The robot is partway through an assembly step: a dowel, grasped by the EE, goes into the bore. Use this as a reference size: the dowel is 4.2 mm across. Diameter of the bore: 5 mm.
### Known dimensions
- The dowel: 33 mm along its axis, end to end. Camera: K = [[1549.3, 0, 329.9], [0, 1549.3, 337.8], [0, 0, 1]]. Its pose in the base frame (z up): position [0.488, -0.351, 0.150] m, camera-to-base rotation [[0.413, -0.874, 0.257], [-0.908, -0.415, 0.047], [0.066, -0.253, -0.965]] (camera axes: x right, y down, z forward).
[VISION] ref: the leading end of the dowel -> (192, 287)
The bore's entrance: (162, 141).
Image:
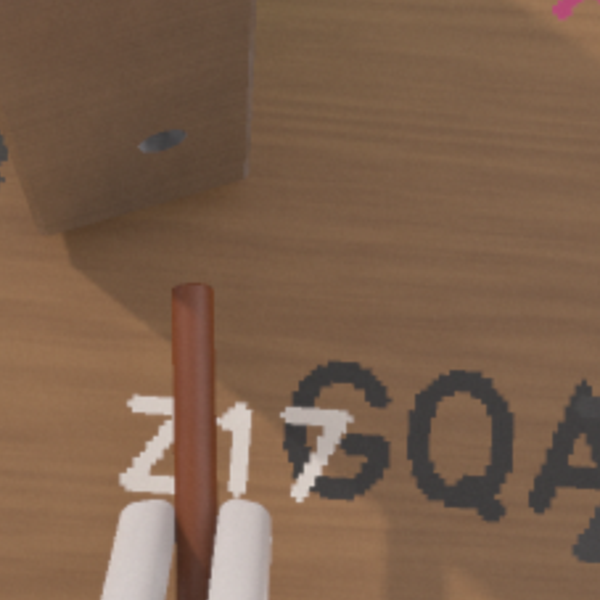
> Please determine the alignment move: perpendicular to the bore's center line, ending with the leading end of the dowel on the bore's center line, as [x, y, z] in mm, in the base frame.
[1.1, -1.2, 1.4]
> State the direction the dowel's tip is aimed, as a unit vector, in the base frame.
[0.89, 0.45, 0.06]
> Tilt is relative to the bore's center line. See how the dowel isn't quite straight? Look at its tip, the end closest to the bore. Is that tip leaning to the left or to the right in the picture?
Right
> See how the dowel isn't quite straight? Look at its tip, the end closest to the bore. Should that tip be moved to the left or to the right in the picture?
Left
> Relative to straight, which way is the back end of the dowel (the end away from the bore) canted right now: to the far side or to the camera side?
Far side
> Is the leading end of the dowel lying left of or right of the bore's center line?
left
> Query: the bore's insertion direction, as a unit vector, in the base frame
[0.73, 0.68, 0.00]
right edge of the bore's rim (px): (186, 133)
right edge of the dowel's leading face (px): (213, 286)
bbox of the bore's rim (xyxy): [139, 129, 186, 152]
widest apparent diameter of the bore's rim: 49 px
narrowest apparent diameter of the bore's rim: 18 px
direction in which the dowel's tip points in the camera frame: [-0.03, -0.98, 0.19]
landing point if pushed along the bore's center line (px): (148, 150)
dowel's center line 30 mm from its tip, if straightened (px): (285, 573)
